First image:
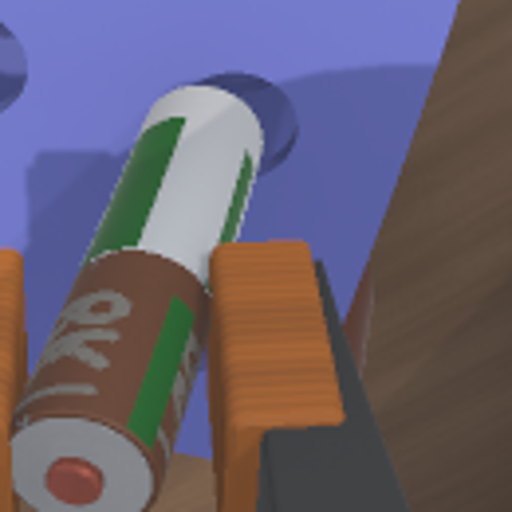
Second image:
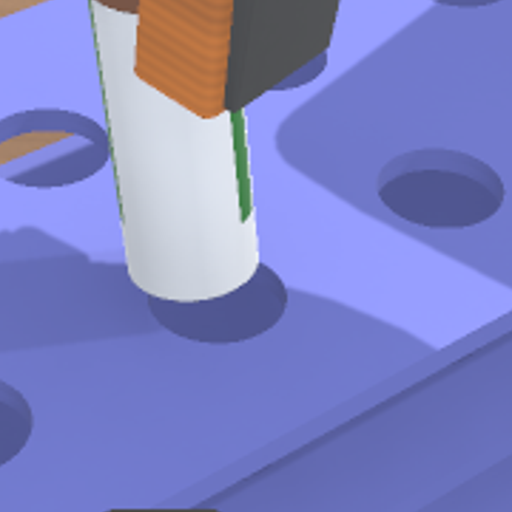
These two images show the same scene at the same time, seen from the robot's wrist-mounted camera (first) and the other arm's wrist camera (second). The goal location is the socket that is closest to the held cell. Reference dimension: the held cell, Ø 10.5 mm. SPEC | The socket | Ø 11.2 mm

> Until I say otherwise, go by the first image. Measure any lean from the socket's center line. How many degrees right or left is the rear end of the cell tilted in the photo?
7° left.

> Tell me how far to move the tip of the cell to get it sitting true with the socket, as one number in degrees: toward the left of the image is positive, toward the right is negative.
7°

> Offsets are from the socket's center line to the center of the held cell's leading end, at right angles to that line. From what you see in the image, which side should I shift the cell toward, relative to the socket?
The right

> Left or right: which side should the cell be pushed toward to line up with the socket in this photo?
right
